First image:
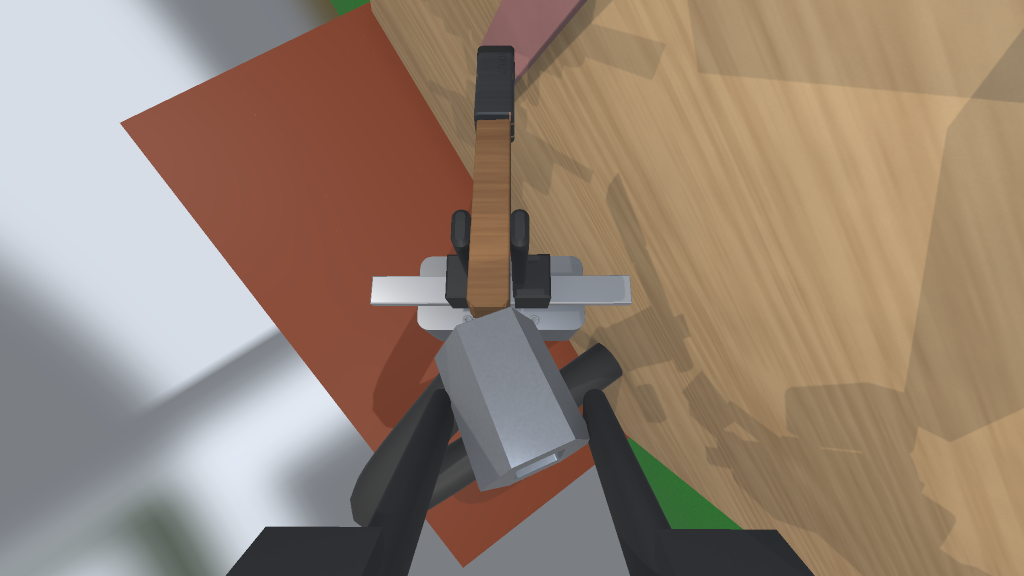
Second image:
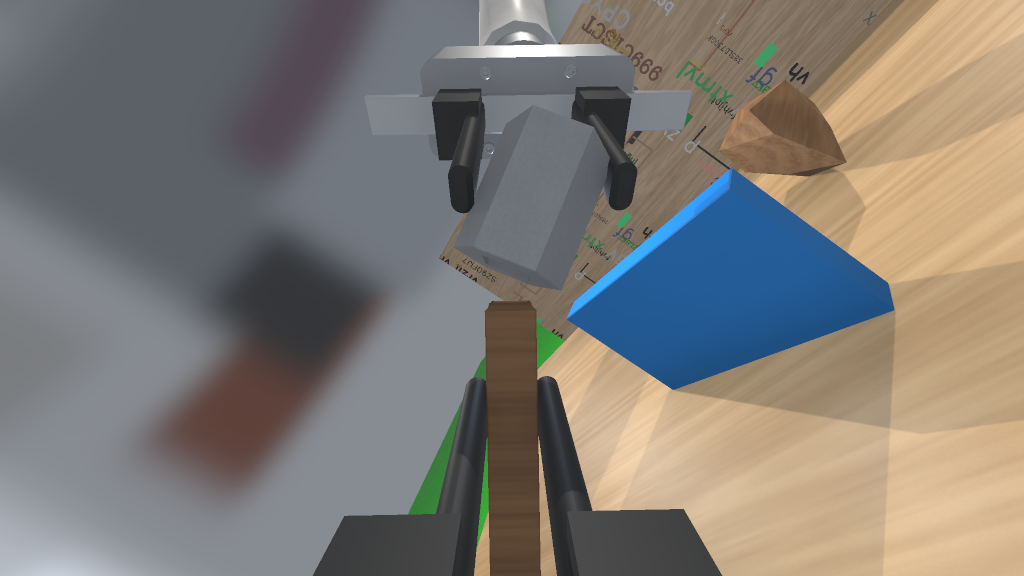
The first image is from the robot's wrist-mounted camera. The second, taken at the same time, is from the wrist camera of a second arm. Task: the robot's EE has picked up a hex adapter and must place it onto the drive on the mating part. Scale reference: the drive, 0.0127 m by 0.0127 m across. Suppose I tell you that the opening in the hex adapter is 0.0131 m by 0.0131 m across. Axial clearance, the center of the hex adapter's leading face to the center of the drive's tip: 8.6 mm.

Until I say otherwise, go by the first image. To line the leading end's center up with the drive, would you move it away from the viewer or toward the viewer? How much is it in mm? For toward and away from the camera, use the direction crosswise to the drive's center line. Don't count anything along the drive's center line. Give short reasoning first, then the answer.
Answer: The first image: leading end at (485, 338), drive at (489, 312)
The second image: leading end at (506, 268), drive at (510, 301)
Let g be the gap along the axis, d the offset away from the first image's camera, and s the offset to the right in the first image
s ≈ -0.9 mm
In the first image it looks 7.4 mm out along the axis: 0.92 g + 0.38 d = 7.4
In the second image it looks 8.6 mm out along the axis: 1.0 g - 0.04 d = 8.6
Solving: g = 8.6 mm, d = -1.2 mm
Answer: 1.2 mm away
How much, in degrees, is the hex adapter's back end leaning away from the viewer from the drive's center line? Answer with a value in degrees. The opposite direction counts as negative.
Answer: -9
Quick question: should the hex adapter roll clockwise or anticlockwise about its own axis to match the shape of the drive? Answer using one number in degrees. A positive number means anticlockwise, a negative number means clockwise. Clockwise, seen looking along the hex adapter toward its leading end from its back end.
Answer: 4
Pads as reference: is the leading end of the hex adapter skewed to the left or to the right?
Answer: left
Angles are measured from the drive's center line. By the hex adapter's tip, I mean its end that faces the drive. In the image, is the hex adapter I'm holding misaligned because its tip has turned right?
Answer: No
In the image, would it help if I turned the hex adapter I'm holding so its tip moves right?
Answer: Yes
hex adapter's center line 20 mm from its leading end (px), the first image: (511, 400)
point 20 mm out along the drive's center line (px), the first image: (487, 378)
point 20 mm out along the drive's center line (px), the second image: (508, 224)
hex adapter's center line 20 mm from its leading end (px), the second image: (535, 200)
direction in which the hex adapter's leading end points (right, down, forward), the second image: [-0.38, 0.92, -0.09]
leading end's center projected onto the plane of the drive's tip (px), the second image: (507, 301)
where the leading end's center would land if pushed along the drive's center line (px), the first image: (486, 311)
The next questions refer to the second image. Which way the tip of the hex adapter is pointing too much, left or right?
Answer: It points too much to the left.
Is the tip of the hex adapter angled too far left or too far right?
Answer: Too far left
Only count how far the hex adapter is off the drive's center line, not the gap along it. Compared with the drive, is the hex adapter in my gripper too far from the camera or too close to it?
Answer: It's too far from the camera.
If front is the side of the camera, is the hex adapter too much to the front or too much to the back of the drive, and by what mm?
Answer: Too much to the back, 1.4 mm.
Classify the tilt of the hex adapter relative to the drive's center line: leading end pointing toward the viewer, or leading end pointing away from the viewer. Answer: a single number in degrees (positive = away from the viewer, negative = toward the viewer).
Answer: -7
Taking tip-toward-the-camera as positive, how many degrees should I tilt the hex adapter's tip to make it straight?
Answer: -7 degrees
